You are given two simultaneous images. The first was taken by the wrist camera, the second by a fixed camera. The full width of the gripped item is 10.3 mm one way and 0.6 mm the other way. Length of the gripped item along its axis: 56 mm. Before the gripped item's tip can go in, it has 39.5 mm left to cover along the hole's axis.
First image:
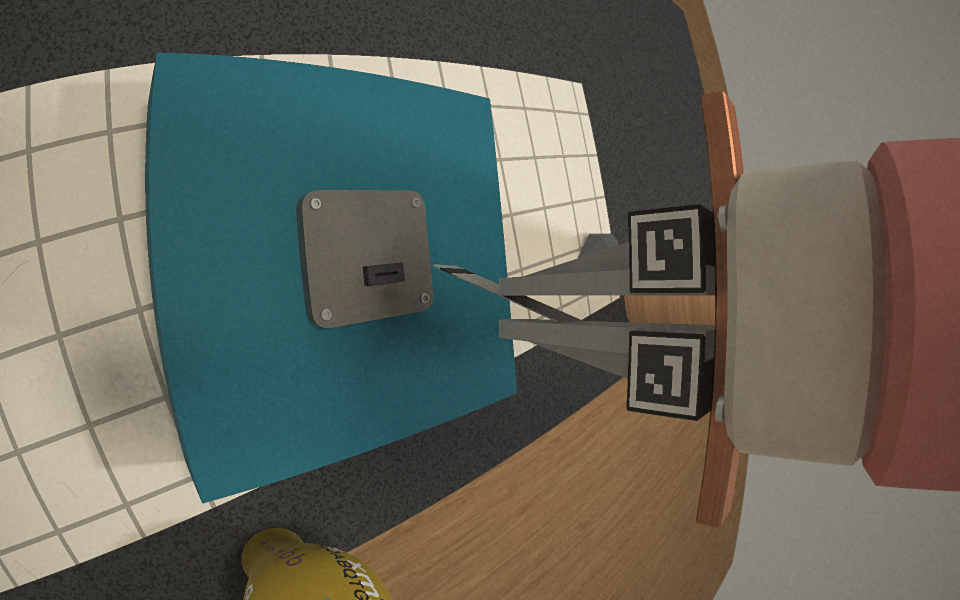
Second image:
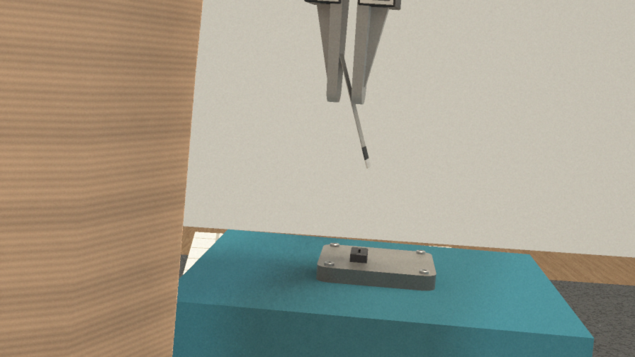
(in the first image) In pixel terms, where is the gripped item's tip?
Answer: (444, 265)
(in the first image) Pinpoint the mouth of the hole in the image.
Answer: (386, 273)
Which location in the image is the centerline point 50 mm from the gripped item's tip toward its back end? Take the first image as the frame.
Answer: (559, 316)
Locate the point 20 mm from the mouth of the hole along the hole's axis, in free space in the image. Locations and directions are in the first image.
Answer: (415, 271)
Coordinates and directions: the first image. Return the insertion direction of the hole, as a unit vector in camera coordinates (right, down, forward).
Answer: [-0.68, 0.00, 0.73]
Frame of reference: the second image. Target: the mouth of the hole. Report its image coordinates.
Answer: (359, 250)
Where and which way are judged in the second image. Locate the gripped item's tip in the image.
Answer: (368, 167)
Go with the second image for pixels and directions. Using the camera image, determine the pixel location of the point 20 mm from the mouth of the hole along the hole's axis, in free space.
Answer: (362, 208)
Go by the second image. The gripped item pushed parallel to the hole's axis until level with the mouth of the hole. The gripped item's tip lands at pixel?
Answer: (362, 250)
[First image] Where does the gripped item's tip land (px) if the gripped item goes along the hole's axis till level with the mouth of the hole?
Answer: (383, 271)
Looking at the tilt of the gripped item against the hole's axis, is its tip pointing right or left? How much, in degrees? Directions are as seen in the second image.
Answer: Right, 18°
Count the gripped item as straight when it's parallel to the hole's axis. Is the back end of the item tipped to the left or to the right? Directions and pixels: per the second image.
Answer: left
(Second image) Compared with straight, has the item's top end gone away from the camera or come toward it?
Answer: Away
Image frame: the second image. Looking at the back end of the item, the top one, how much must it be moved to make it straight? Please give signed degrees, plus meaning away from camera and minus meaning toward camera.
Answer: -2°
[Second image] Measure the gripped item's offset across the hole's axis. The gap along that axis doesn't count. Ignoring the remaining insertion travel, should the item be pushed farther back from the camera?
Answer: No.
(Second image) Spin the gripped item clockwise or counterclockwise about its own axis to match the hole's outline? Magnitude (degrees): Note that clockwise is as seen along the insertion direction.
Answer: Counterclockwise, 7°
